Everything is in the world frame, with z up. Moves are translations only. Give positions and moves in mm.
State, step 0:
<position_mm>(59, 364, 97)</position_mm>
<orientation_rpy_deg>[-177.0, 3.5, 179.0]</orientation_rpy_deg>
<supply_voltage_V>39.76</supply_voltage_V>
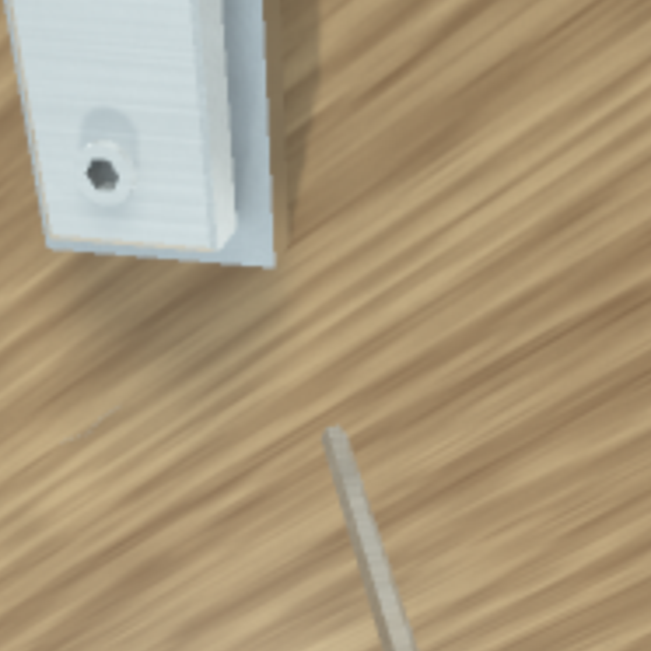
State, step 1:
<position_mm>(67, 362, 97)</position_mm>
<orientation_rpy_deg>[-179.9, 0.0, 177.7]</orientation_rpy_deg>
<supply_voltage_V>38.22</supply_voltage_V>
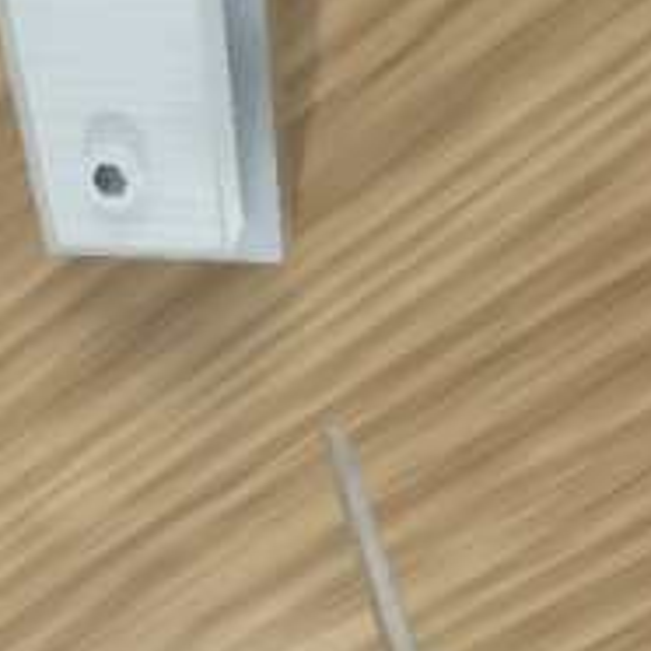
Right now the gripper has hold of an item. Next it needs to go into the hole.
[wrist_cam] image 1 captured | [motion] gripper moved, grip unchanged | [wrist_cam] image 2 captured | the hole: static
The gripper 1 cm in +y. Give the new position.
(67, 372, 97)
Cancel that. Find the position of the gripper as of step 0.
(59, 364, 97)
